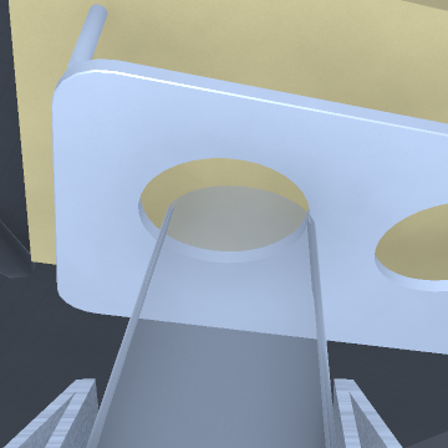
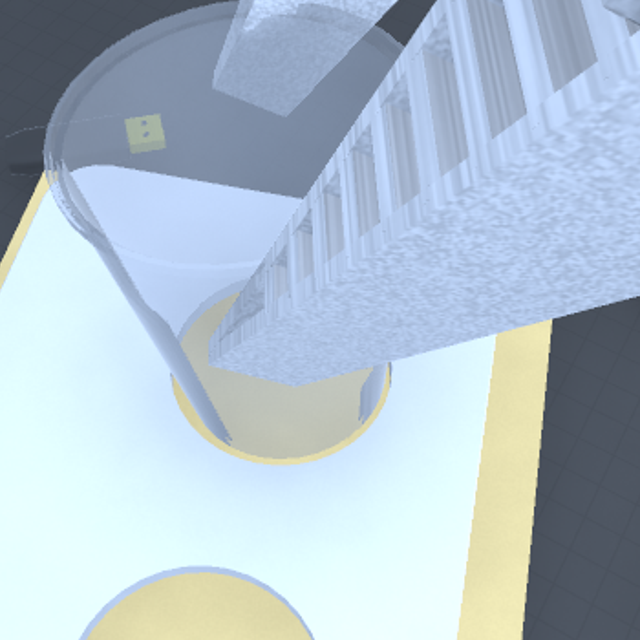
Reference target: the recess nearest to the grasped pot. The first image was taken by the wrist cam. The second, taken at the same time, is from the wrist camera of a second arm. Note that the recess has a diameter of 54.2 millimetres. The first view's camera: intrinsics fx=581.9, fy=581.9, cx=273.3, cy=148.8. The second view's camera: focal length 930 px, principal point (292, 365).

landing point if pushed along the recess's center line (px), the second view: (286, 382)
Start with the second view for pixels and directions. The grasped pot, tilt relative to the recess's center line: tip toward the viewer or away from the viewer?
toward
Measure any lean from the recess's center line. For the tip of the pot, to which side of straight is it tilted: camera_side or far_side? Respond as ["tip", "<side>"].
["tip", "camera_side"]
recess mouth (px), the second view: (281, 363)
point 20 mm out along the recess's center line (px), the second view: (281, 319)
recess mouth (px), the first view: (224, 216)
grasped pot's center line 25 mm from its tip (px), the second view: (273, 307)
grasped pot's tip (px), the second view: (286, 371)
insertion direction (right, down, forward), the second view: [-0.01, 0.50, 0.86]
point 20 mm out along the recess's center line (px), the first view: (220, 270)
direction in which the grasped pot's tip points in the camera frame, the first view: [0.07, -0.79, 0.60]
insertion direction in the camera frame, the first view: [0.00, -0.72, 0.69]
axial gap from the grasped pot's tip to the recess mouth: 5.4 mm
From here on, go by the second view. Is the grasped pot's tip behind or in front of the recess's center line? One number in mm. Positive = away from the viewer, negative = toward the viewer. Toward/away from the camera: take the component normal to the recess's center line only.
-5.3
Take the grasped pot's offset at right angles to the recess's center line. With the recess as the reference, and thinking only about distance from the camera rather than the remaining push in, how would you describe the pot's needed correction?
Further from the camera
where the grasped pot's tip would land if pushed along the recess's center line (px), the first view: (241, 213)
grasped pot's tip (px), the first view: (240, 227)
